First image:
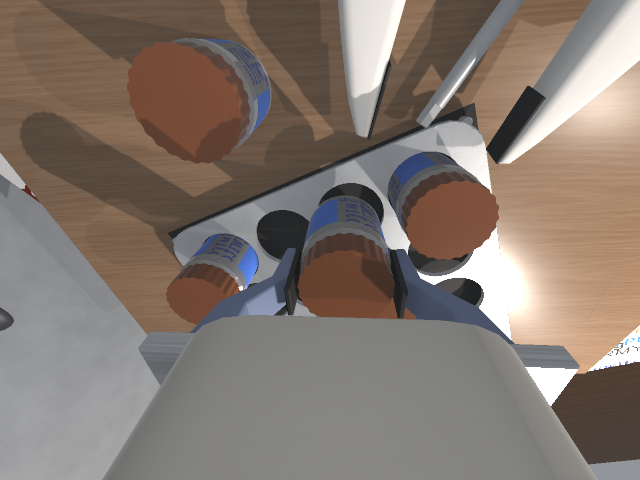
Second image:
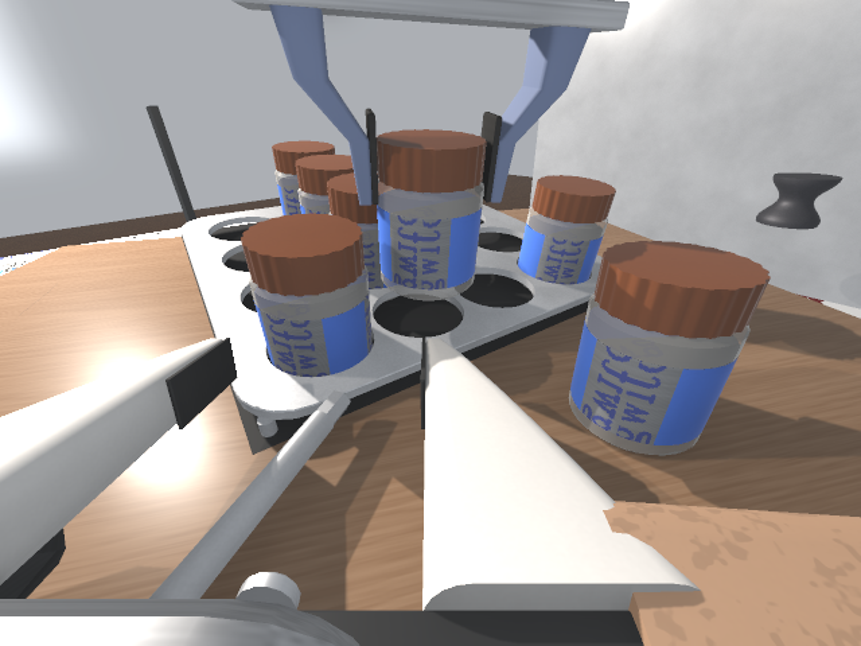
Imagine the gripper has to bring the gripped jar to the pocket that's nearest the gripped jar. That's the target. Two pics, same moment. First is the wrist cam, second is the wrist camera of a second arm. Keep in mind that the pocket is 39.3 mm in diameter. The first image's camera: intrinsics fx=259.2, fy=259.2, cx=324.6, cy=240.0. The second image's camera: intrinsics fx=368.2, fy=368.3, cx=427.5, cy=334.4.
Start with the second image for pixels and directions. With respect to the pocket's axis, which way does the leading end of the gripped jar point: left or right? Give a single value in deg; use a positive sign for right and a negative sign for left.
1.0
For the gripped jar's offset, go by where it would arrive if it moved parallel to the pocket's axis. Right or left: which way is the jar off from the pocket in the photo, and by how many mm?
Right, 3.3 mm
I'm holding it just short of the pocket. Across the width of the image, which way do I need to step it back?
To the left.
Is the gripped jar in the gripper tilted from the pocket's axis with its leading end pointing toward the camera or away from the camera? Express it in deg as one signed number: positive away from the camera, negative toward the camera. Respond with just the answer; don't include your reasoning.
0.5
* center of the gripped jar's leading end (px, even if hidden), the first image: [344, 227]
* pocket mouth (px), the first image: [350, 215]
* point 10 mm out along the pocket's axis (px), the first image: [350, 223]
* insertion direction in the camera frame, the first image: [0.07, -0.50, 0.86]
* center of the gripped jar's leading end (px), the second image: [427, 278]
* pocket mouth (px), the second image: [418, 309]
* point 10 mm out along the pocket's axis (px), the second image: [419, 289]
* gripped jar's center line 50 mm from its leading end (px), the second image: [431, 142]
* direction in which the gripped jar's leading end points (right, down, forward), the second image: [-0.02, 0.80, 0.61]
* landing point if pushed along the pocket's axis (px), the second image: [426, 309]
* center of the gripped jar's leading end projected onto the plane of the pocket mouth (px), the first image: [344, 215]
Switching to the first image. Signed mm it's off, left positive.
3.4 mm
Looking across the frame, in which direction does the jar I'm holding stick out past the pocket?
To the left.
